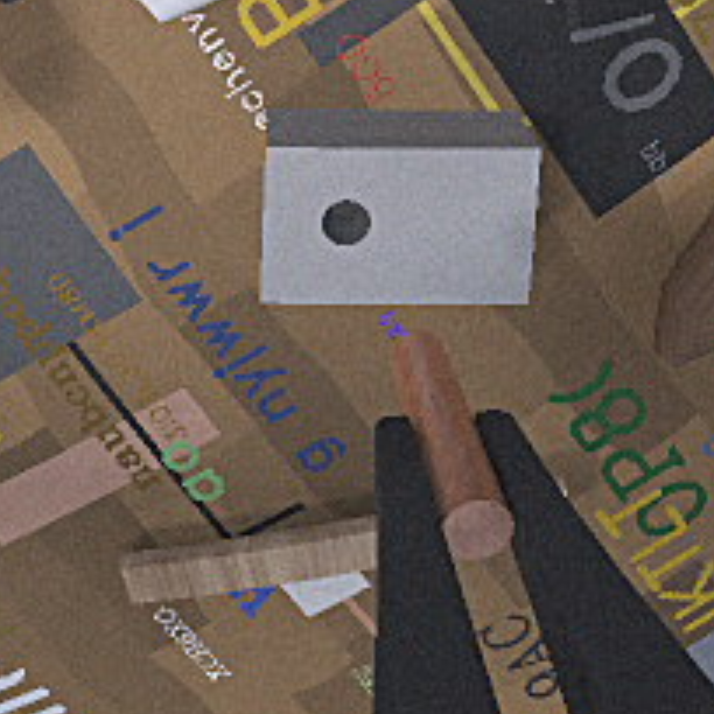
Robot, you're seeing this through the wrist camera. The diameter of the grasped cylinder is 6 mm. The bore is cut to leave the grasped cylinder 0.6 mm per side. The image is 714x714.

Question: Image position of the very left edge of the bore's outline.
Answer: (321, 227)
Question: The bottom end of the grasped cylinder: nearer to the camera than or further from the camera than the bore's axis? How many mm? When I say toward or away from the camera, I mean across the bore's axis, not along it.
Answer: Nearer, 2.8 mm
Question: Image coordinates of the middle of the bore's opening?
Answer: (346, 223)
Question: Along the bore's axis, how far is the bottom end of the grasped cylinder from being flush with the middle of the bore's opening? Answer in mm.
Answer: 54.4 mm
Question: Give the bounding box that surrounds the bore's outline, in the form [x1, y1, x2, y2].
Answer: [321, 200, 370, 245]
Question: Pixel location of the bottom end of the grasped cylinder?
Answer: (417, 356)
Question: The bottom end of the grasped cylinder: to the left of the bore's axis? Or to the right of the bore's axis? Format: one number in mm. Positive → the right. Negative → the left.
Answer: 5.8
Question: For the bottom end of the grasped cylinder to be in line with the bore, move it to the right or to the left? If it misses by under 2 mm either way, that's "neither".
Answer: Left
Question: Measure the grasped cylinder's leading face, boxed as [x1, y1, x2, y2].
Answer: [389, 331, 445, 380]
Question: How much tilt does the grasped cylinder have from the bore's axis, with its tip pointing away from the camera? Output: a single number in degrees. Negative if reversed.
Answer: 1
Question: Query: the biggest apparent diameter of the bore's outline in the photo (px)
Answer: 49 px
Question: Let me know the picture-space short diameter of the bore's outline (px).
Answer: 45 px
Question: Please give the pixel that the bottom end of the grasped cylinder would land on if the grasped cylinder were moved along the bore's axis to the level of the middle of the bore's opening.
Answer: (382, 198)
